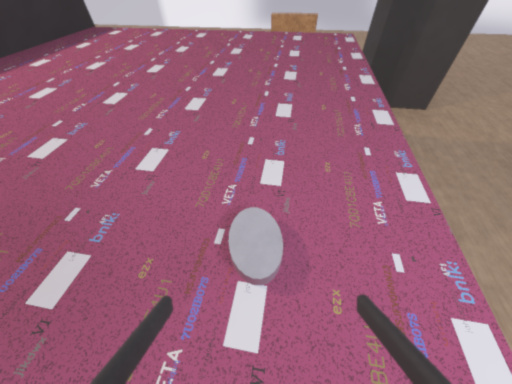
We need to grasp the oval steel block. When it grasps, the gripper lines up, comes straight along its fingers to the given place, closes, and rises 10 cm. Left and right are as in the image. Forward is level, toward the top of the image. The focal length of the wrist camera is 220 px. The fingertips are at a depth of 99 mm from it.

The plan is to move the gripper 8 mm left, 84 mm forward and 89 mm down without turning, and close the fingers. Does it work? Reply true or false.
true

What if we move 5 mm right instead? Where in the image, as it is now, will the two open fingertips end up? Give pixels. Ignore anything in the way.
(184, 304) and (365, 302)

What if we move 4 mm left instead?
(165, 304) and (346, 302)

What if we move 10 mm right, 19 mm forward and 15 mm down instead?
(208, 275) and (354, 274)

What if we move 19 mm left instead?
(131, 304) and (311, 303)
